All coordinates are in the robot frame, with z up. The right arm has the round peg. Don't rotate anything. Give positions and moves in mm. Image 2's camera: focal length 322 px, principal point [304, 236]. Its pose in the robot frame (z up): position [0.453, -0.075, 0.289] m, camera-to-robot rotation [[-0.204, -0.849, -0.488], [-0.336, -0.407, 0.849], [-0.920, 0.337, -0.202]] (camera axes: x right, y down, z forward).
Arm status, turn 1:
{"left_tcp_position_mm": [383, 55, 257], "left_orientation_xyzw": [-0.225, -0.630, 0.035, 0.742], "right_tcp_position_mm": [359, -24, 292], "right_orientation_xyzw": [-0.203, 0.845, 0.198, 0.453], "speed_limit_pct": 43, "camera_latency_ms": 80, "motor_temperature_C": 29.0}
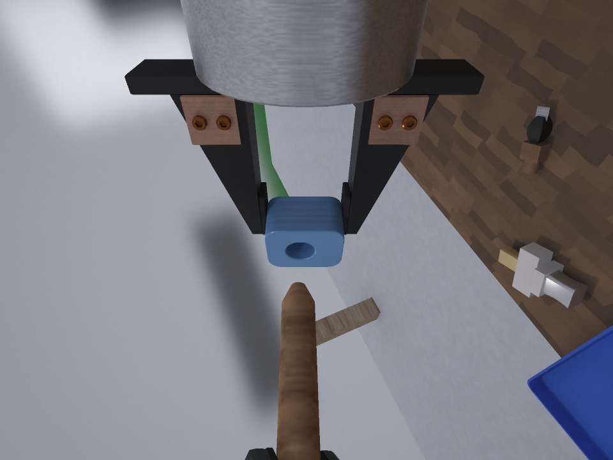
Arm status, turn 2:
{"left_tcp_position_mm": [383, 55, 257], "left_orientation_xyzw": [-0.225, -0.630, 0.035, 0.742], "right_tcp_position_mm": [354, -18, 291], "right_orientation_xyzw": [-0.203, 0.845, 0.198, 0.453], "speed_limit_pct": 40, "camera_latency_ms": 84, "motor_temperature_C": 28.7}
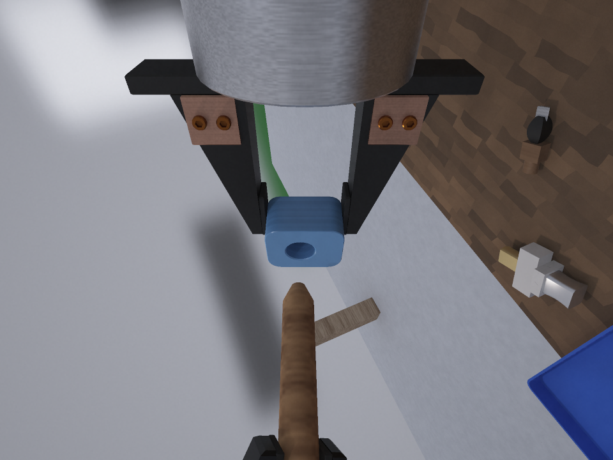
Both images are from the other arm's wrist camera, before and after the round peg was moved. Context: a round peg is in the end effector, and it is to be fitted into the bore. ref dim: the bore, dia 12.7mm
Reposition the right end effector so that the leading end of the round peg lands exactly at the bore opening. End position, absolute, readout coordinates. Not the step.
[361, -6, 284]
